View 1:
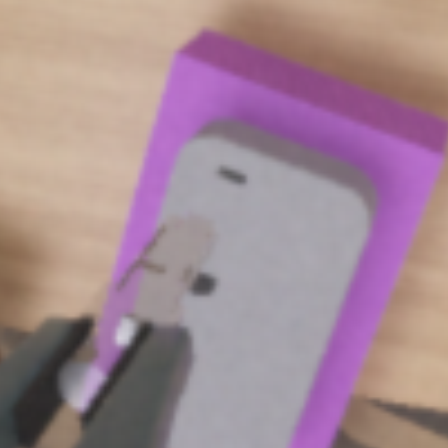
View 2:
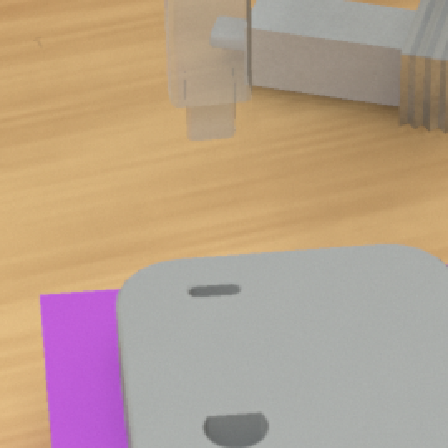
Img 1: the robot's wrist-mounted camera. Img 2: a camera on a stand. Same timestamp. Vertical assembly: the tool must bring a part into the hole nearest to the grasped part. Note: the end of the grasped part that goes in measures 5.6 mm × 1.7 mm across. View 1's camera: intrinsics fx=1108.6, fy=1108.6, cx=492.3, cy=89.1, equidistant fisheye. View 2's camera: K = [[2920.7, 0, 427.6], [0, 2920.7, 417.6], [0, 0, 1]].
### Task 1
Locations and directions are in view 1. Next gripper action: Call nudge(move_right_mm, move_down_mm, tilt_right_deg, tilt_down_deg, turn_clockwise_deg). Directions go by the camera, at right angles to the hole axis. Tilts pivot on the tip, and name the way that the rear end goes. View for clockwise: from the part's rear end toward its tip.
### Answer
nudge(-0.1, 0.1, 0, 0, 3)
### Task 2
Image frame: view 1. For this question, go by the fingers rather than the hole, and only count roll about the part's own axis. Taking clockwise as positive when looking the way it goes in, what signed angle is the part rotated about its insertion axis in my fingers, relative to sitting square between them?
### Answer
18.1°
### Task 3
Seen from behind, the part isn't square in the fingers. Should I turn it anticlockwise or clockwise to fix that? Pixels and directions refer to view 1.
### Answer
anticlockwise
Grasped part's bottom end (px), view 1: (200, 220)
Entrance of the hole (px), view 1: (232, 175)
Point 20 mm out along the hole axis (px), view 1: (204, 214)
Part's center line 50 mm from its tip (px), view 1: (102, 359)
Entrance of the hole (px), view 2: (214, 288)
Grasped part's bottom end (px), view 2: (211, 135)
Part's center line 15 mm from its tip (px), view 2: (208, 26)
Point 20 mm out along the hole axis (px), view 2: (211, 154)
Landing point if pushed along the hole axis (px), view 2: (214, 288)
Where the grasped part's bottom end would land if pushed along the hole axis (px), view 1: (232, 175)
